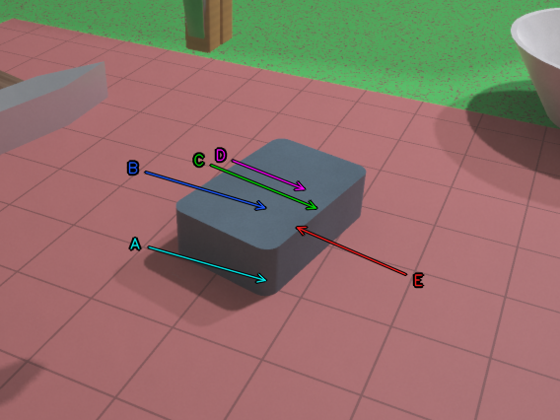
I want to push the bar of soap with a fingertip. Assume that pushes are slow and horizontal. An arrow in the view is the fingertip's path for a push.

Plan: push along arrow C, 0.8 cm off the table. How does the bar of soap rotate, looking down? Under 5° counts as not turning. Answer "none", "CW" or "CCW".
CW

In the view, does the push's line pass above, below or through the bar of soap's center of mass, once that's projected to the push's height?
Above it

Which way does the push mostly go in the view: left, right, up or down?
right

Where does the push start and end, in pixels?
From [210, 165] to [315, 207]
